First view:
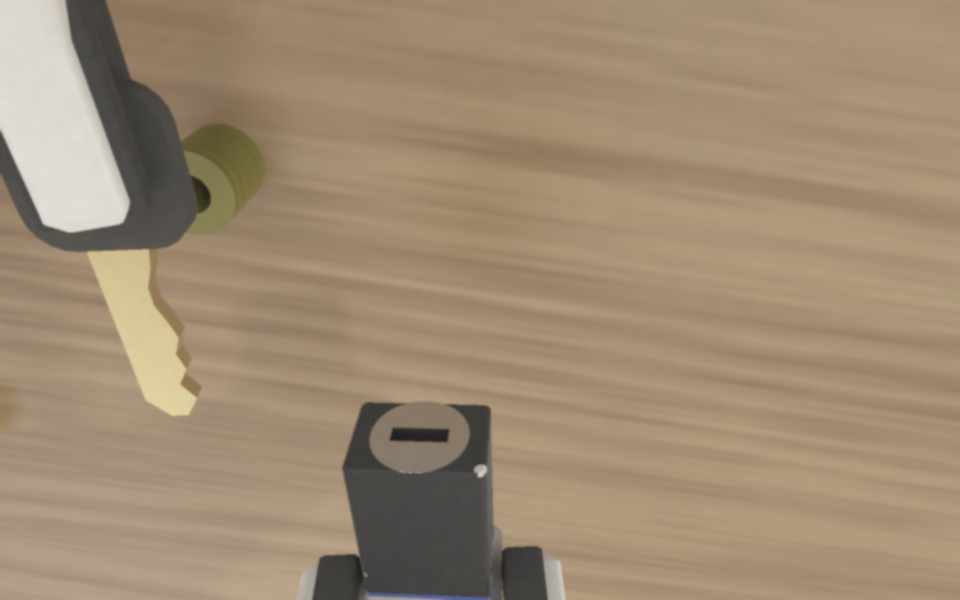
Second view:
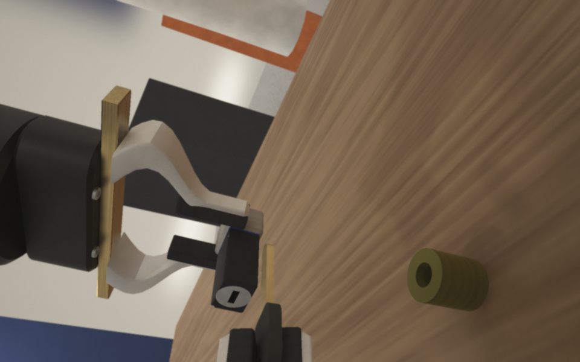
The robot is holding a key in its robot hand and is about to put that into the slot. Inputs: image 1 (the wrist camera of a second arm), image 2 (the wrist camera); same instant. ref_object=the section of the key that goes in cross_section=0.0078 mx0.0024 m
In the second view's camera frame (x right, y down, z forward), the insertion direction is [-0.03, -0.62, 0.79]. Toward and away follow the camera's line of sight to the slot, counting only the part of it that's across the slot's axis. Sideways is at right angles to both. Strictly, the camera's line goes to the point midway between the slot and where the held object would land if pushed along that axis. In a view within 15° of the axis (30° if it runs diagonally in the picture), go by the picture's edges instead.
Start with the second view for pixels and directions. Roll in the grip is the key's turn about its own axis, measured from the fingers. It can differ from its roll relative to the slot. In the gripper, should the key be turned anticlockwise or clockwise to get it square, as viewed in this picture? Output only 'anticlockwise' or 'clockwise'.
anticlockwise
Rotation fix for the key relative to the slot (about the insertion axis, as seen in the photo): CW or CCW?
CW
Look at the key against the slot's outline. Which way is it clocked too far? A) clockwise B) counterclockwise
B
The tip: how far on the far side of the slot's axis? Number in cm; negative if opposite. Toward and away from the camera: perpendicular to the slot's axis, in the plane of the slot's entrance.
-3.22
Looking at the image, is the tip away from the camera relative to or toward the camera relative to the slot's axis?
toward
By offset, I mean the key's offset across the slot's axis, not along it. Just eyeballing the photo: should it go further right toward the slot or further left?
It should go further left.
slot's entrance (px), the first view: (419, 435)
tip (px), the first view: (183, 409)
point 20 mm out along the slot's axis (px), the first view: (407, 316)
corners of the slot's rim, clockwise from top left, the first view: (392, 427), (449, 428), (447, 442), (389, 441)
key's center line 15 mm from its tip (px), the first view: (152, 323)
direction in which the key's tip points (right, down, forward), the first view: [0.03, 0.84, 0.54]
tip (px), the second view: (267, 246)
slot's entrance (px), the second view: (233, 297)
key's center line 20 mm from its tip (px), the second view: (266, 295)
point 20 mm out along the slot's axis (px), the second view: (229, 345)
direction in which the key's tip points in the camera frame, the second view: [-0.03, -0.62, 0.79]
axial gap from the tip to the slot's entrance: 0.23 cm
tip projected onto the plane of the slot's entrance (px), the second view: (267, 241)
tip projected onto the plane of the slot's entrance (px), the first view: (187, 421)
